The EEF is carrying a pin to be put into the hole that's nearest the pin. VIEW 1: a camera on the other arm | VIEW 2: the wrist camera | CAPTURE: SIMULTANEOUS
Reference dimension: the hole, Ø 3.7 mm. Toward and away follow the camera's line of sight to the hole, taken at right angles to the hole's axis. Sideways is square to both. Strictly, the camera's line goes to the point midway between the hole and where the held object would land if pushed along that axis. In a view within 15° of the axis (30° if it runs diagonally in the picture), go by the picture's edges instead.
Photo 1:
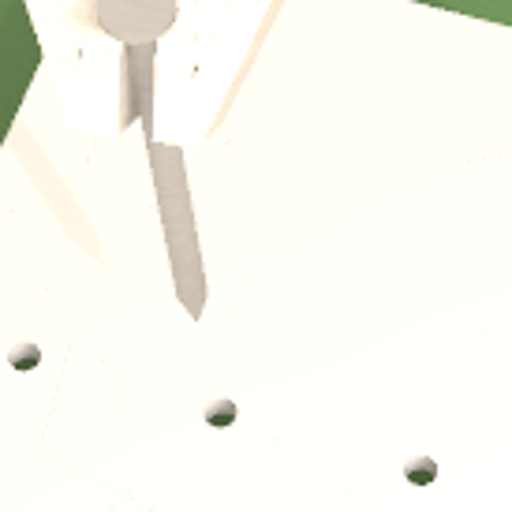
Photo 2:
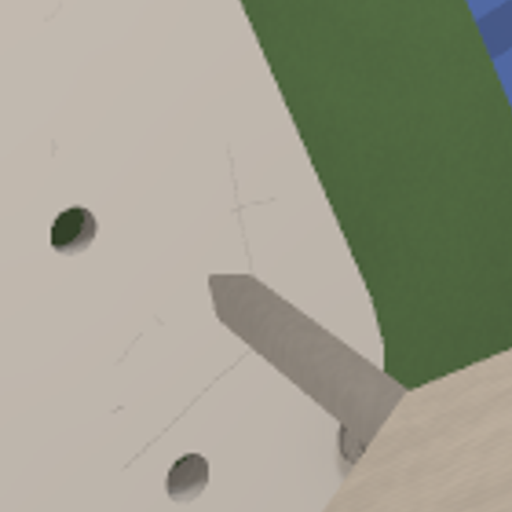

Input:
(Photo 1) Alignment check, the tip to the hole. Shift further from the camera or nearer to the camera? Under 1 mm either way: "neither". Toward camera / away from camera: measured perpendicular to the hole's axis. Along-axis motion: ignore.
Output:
Further

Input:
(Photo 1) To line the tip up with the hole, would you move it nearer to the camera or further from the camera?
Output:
Further

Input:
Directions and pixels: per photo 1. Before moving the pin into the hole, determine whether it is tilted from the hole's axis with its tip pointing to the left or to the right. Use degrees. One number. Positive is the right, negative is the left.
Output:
1

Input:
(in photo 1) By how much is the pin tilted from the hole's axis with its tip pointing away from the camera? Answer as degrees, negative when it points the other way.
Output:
-3

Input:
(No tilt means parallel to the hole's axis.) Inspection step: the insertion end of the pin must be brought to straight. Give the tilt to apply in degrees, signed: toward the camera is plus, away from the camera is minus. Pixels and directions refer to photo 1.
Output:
-3°

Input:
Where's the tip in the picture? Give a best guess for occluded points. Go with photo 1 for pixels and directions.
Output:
(197, 319)

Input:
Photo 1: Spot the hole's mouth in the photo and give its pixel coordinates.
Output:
(220, 412)

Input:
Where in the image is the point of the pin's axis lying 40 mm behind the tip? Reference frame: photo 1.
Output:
(149, 72)

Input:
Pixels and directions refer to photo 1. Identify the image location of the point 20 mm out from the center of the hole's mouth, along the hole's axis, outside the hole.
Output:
(205, 320)

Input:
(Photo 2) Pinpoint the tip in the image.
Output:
(211, 278)

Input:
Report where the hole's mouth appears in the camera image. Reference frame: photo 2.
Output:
(73, 231)

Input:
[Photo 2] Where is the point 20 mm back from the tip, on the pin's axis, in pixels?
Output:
(345, 383)

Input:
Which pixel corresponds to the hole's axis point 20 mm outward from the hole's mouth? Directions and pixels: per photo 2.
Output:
(162, 288)

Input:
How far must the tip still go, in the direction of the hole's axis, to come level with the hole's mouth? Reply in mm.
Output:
23.9 mm

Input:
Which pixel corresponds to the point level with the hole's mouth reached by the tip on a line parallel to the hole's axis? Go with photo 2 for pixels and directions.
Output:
(97, 212)

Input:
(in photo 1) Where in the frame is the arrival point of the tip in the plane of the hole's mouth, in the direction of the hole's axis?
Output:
(214, 430)
